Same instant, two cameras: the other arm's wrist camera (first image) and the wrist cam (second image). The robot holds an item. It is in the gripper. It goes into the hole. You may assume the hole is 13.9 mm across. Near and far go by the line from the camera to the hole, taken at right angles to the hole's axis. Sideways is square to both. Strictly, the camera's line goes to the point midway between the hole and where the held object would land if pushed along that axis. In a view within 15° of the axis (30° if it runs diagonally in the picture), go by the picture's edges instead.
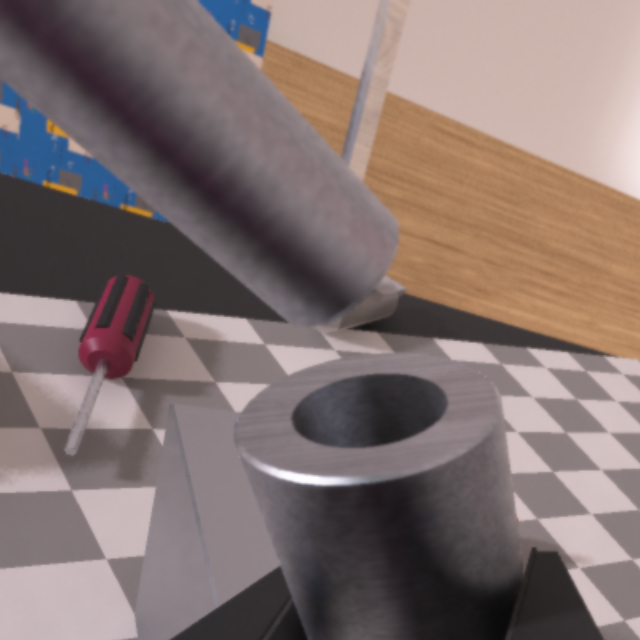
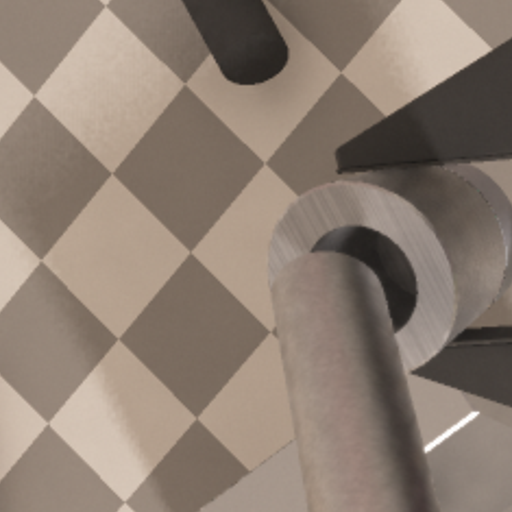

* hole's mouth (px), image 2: (362, 283)
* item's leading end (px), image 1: (347, 274)
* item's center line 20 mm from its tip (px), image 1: (113, 49)
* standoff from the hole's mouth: 0.0126 m
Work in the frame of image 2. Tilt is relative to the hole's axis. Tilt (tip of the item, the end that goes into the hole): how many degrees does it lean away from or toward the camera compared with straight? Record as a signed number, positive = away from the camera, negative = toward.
8°
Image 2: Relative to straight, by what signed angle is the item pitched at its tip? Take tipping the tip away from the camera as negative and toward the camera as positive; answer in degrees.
-8°
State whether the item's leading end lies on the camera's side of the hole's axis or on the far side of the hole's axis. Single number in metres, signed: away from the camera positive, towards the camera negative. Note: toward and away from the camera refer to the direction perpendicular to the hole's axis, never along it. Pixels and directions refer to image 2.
-0.0004
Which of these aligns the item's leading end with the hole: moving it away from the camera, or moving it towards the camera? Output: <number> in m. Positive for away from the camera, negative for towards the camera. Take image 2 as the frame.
0.0004
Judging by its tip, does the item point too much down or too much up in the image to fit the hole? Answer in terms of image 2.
up
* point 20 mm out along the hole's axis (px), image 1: (315, 179)
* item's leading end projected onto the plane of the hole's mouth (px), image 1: (379, 409)
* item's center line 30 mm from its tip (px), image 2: (366, 472)
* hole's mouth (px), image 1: (371, 408)
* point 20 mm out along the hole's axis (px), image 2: (306, 313)
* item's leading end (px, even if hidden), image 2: (327, 294)
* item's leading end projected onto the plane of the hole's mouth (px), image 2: (361, 277)
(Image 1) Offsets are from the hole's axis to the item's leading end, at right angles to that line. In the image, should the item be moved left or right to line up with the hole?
Left
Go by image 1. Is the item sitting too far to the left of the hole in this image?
No
